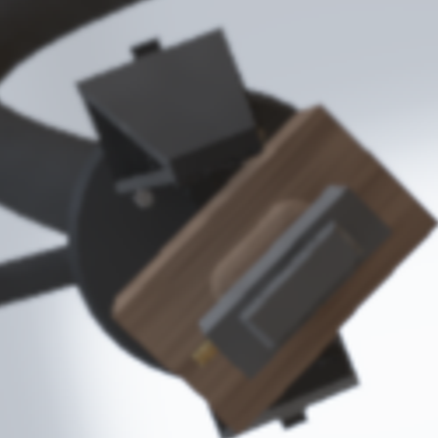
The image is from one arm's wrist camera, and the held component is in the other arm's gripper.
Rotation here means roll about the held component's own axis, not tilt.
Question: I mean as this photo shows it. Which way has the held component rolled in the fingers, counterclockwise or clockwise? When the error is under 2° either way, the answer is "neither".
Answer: counterclockwise

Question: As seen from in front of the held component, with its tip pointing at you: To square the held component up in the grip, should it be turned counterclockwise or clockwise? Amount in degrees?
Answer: clockwise, 24°
